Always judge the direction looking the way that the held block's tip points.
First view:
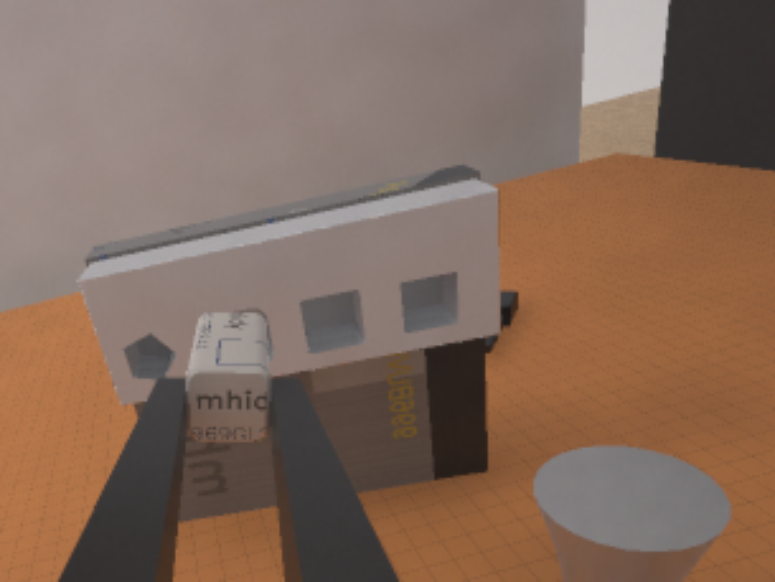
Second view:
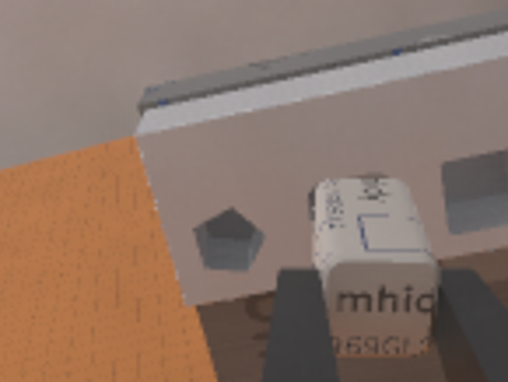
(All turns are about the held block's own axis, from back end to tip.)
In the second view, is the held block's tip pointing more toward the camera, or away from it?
Away
